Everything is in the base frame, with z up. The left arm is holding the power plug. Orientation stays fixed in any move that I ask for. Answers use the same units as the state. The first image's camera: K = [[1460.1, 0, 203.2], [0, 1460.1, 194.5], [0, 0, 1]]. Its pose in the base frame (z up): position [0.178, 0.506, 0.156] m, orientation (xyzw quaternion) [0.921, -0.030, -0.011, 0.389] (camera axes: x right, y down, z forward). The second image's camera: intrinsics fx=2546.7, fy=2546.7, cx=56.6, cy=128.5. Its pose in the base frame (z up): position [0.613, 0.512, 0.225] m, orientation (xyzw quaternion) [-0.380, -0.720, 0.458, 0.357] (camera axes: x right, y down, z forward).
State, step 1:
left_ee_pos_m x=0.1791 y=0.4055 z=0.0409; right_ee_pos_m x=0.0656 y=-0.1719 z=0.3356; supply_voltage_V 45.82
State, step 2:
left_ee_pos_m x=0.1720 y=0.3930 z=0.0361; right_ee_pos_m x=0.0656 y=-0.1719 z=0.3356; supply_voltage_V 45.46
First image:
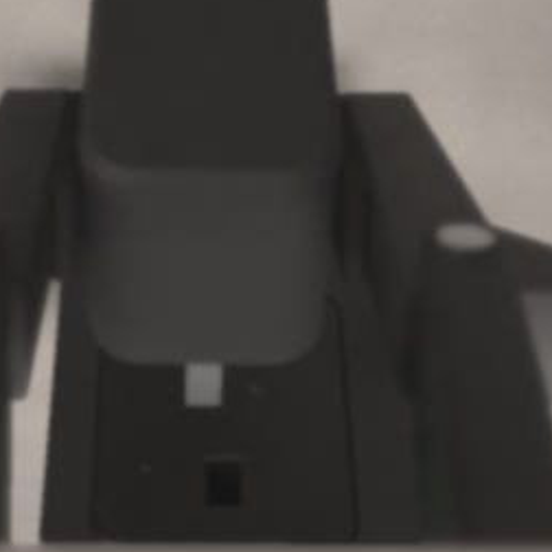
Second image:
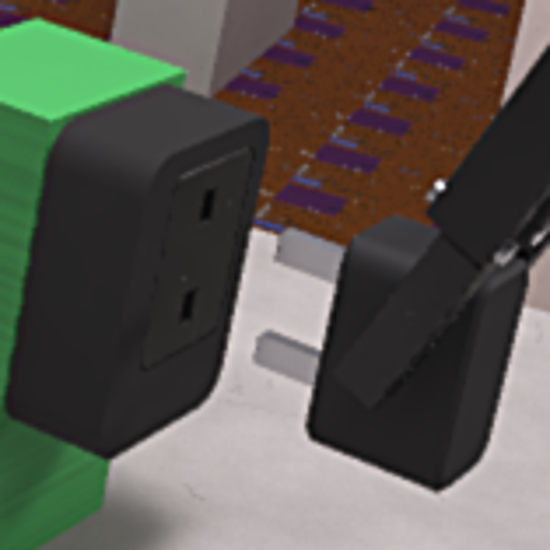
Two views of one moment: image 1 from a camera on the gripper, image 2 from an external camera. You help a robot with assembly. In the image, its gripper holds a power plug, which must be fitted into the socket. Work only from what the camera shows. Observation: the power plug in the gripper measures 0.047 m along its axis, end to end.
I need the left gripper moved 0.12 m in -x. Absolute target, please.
x=0.0520 y=0.3930 z=0.0361
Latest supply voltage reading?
45.46 V
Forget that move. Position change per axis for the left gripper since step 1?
x=-0.0071 y=-0.0125 z=-0.0048
